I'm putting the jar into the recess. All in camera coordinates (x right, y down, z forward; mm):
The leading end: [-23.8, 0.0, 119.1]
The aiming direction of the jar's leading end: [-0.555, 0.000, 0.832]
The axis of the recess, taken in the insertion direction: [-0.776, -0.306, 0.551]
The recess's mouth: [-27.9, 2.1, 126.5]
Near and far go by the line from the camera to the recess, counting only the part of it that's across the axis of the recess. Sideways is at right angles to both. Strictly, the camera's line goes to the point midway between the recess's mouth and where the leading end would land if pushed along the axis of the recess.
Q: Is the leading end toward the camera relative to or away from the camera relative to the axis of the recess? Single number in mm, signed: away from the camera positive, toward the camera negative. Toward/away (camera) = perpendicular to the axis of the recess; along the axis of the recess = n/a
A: -4.8
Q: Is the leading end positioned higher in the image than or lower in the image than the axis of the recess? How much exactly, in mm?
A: higher, 2.9 mm
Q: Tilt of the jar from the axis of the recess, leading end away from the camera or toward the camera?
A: away
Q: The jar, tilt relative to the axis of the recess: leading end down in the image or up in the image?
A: down
